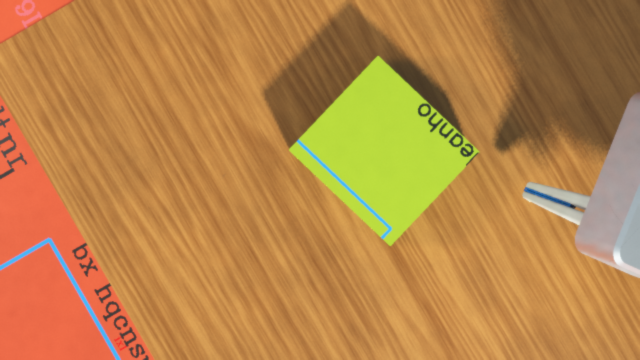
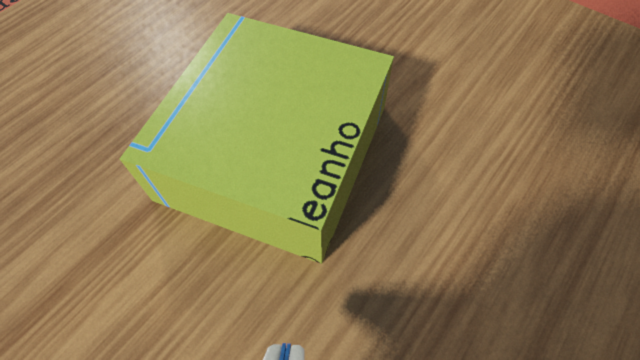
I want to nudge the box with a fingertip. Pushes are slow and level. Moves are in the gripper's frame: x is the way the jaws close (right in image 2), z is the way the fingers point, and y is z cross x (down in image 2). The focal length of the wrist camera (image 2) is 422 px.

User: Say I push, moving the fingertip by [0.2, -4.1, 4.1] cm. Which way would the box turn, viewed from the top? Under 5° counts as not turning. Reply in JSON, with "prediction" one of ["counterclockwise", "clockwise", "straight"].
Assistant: {"prediction": "counterclockwise"}

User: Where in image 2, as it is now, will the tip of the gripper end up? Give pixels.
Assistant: [307, 151]

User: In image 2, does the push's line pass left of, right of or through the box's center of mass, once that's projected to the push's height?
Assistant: Right of it
